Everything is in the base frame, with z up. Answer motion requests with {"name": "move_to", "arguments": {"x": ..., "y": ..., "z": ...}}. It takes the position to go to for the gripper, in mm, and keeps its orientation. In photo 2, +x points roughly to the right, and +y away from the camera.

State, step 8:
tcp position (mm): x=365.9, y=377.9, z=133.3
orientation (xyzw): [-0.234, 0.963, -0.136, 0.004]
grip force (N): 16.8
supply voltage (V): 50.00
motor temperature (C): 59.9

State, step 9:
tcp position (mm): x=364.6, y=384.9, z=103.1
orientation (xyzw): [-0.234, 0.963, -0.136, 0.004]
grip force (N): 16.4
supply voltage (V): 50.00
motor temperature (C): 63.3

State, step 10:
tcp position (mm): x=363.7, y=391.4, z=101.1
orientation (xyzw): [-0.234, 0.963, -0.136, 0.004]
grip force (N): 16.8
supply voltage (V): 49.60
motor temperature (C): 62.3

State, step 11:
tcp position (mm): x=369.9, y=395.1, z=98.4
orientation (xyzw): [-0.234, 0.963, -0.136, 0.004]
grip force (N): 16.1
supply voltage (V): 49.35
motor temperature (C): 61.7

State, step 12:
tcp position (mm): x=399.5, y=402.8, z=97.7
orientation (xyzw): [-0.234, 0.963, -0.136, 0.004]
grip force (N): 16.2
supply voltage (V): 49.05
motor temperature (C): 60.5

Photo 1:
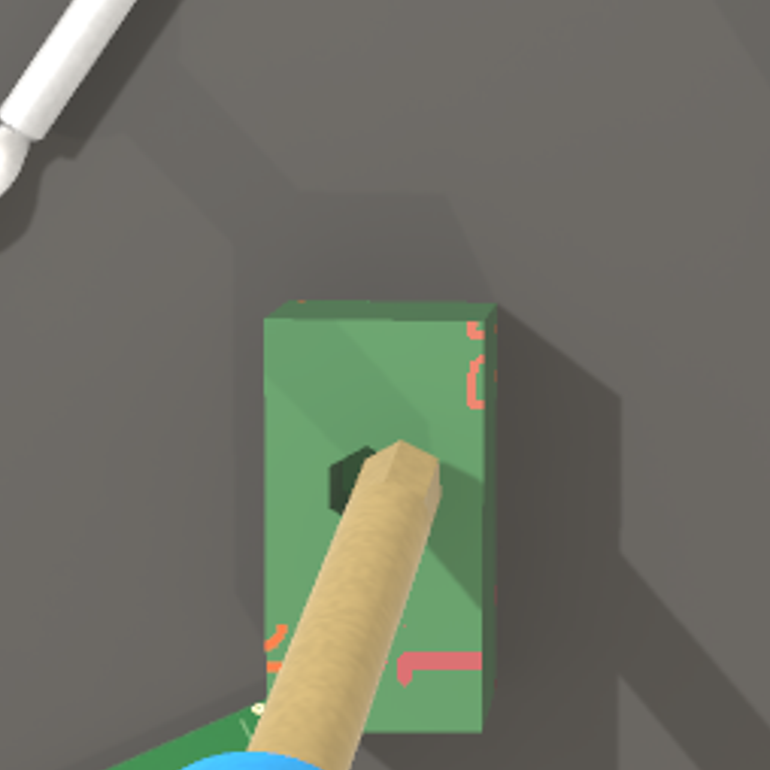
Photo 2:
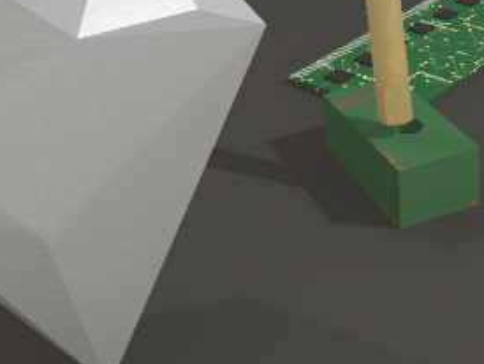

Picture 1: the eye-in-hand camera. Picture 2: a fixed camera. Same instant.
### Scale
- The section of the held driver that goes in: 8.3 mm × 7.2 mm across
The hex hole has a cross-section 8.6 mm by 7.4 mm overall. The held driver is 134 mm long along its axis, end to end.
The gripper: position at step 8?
x=365.9, y=377.9, z=133.3

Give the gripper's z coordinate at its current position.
97.7

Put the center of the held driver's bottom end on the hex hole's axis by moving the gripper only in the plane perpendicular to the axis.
{"name": "move_to", "arguments": {"x": 402.4, "y": 406.3, "z": 97.7}}

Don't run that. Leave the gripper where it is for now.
{"name": "move_to", "arguments": {"x": 399.5, "y": 402.8, "z": 97.7}}
